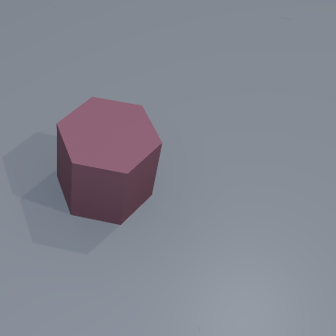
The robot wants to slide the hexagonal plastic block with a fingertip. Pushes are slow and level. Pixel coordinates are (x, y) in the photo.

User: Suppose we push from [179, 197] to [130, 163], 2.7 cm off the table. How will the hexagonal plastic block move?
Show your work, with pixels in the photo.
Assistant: In the photo, it goes mostly left.
The center of mass is at [106, 160]. Projected to the push's height, it's at [107, 147].
The push's line passes through the center of mass.
Pushing left, through the center of mass, slides it with almost no turn.
Answer: It slides along with almost no turn.
